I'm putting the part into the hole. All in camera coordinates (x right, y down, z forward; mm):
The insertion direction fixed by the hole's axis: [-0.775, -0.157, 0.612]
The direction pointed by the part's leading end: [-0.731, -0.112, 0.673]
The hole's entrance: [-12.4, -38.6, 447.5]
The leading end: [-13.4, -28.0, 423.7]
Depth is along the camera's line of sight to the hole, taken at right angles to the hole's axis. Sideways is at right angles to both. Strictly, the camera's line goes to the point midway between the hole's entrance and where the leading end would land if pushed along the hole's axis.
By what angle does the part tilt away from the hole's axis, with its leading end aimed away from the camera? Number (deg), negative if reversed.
4
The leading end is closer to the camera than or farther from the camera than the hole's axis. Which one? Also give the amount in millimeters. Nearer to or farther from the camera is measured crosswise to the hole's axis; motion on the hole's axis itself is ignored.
19 mm closer
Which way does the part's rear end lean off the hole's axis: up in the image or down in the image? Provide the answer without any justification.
up
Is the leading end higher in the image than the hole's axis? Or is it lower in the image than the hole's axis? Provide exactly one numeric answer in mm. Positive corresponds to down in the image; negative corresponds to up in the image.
9
